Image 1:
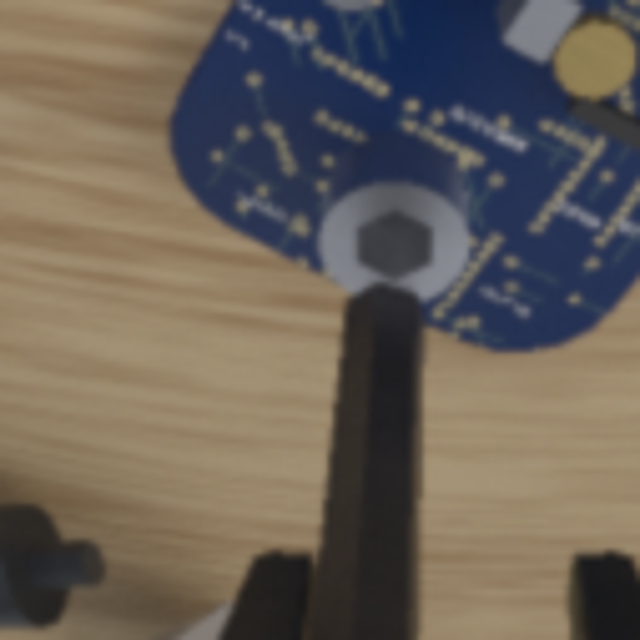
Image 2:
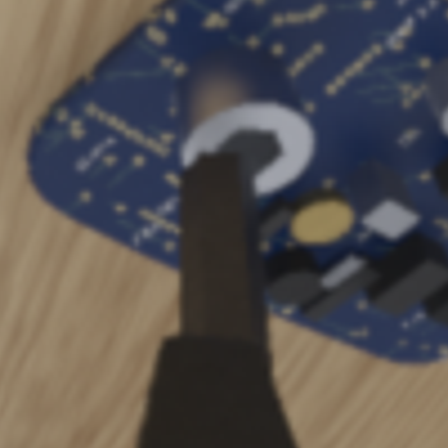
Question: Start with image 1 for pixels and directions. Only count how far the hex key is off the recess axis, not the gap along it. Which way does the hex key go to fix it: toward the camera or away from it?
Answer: Toward the camera, 3.8 mm.
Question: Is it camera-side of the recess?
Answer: No.
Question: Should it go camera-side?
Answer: Yes.
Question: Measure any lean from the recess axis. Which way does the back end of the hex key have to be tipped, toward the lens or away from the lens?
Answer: Toward the lens
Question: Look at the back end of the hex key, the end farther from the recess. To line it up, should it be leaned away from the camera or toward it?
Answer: Toward it
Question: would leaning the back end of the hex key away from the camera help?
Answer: no
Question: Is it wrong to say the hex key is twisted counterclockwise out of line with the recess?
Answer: No
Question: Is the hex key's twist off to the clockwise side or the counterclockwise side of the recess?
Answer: counterclockwise
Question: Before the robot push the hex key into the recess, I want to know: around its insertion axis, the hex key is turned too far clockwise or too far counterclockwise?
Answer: Too far counterclockwise
